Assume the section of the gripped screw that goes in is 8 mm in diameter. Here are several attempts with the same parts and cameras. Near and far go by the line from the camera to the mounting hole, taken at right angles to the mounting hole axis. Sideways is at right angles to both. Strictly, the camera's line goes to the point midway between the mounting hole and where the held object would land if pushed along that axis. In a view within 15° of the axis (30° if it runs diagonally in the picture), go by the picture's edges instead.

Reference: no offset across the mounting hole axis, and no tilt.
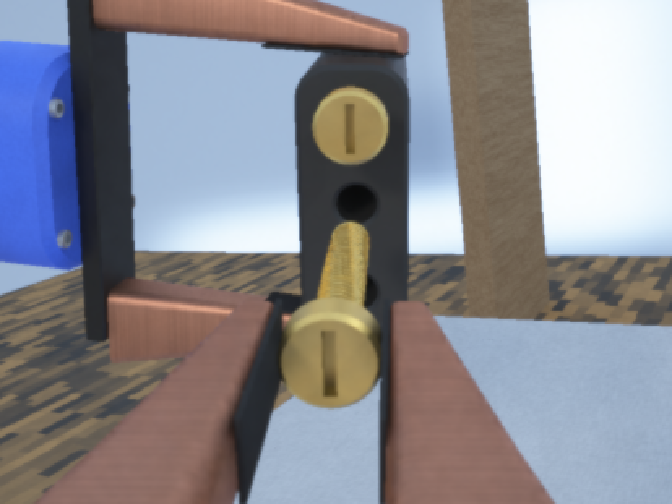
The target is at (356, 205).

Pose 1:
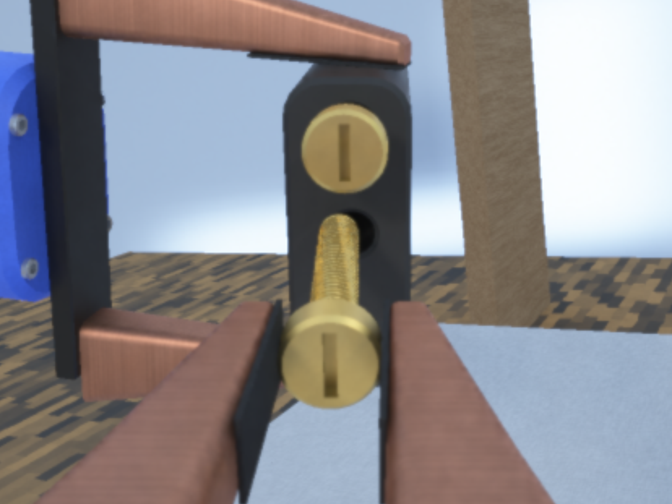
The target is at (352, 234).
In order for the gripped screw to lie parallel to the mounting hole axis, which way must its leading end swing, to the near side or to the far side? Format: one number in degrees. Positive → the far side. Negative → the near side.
1.5
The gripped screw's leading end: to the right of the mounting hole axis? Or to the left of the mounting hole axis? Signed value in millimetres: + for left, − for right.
2.8
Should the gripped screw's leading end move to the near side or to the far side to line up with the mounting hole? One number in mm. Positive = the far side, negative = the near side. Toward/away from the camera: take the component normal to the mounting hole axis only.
1.0
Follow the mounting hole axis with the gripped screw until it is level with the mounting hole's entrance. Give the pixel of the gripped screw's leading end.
(339, 227)
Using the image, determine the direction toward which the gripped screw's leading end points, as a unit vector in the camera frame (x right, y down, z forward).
[-0.05, -0.33, 0.94]

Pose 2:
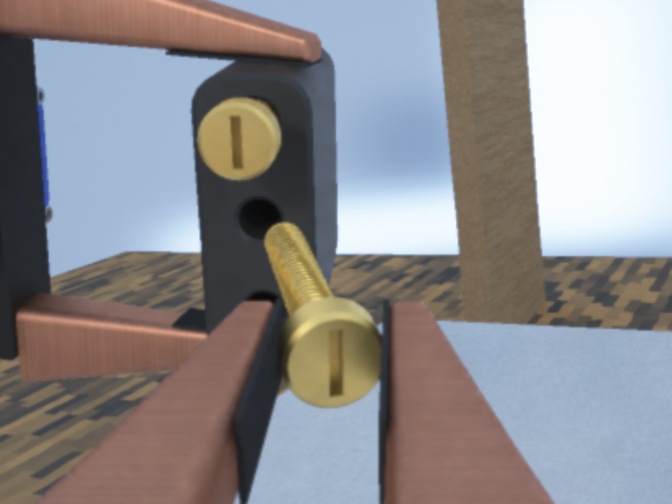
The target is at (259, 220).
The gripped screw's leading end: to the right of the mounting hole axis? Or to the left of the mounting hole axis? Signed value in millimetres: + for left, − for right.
-6.4
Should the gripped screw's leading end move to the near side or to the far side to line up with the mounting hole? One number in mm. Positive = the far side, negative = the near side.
4.3
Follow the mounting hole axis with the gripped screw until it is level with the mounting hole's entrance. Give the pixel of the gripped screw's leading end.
(293, 216)
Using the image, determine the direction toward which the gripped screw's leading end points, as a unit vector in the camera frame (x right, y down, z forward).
[-0.26, -0.29, 0.92]

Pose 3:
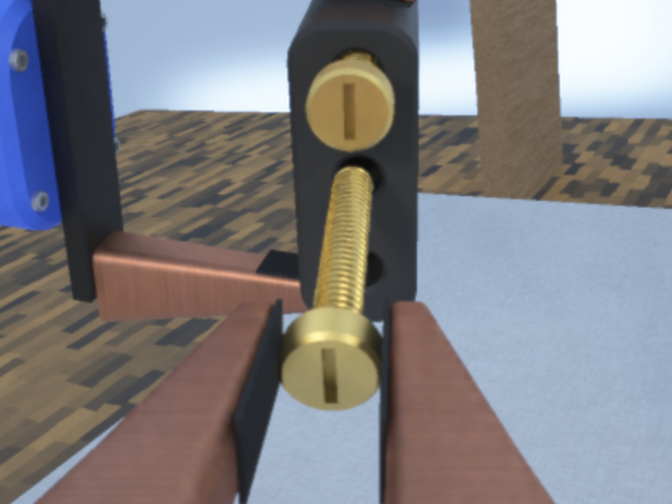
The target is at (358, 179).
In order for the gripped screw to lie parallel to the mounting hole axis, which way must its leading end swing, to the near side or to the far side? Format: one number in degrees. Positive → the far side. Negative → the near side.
5.3
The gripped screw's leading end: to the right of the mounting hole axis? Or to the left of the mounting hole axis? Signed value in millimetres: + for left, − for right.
1.1
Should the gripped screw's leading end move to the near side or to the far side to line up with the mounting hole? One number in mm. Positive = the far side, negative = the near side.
2.0
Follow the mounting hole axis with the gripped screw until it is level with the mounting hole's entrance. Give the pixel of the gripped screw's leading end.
(355, 169)
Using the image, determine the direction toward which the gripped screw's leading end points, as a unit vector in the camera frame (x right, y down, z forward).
[0.01, -0.53, 0.85]

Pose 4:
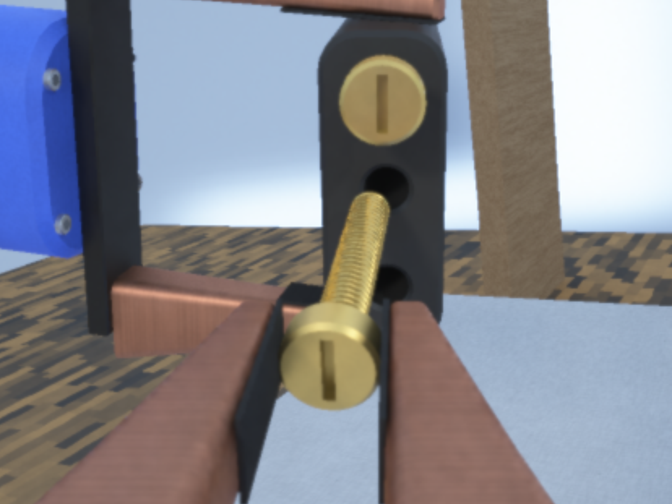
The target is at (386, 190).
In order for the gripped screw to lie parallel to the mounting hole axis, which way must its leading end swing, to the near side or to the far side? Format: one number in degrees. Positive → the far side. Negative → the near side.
6.7
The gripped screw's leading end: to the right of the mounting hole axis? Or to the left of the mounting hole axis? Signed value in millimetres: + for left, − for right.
2.7
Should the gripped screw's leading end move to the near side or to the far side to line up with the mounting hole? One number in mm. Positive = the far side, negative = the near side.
-2.7
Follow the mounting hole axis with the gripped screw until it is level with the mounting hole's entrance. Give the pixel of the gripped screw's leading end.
(371, 200)
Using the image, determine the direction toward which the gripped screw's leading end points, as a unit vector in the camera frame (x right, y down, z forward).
[0.07, -0.42, 0.90]

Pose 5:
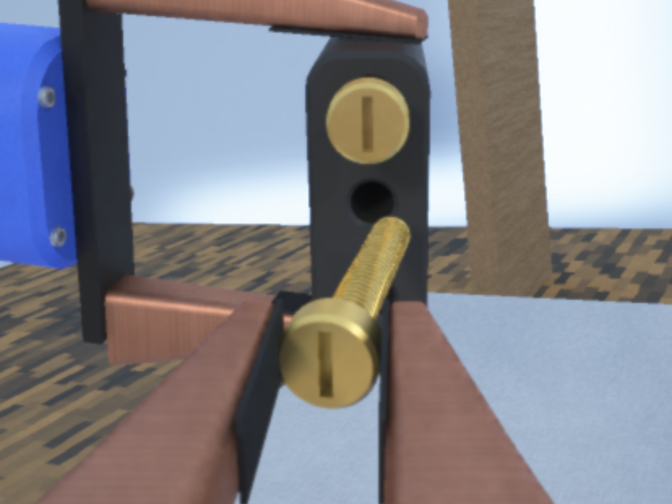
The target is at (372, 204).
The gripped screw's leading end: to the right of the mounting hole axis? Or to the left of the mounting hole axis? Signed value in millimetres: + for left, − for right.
-4.4
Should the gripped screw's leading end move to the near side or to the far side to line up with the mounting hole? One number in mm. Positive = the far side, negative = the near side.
-2.5
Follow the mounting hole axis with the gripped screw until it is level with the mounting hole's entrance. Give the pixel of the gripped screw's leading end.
(391, 216)
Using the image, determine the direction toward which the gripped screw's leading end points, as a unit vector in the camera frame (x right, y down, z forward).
[0.15, -0.32, 0.94]

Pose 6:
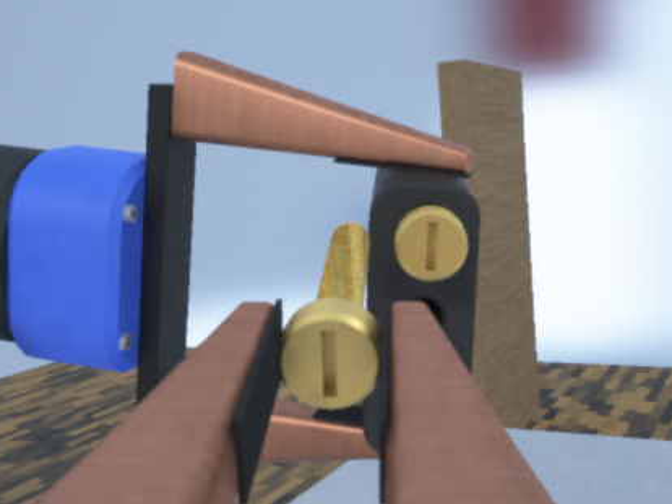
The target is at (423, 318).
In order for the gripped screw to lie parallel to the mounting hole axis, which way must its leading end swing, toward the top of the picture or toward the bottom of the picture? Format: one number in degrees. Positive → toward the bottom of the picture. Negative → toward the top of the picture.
6.7
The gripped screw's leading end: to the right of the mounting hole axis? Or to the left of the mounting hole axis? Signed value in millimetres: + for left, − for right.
15.9
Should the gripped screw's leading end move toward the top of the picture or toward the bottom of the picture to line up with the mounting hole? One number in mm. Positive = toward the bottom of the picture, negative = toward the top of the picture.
24.2
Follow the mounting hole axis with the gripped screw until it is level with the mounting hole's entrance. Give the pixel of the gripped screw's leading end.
(355, 218)
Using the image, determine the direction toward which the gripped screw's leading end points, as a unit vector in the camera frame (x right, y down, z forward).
[-0.01, -0.29, 0.96]

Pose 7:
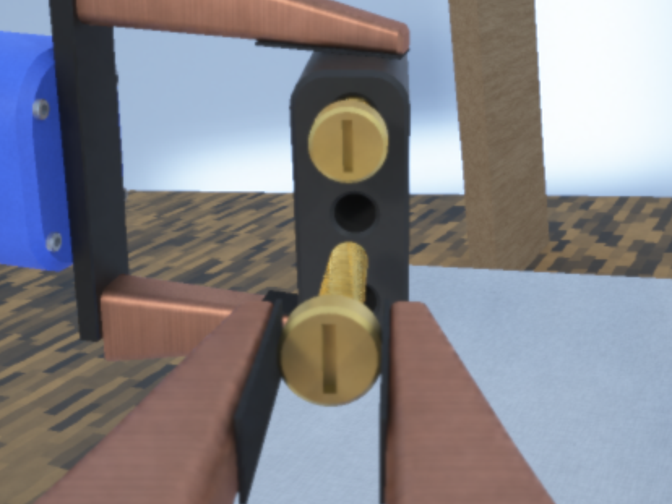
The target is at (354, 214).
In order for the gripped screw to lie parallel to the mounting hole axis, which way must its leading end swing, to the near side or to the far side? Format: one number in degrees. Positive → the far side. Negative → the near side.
-9.4
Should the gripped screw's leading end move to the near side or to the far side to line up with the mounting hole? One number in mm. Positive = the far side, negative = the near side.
-3.1
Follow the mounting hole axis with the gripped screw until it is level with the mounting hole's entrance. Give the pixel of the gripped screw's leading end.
(353, 227)
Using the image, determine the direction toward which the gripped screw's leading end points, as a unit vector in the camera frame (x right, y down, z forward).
[-0.01, -0.21, 0.98]
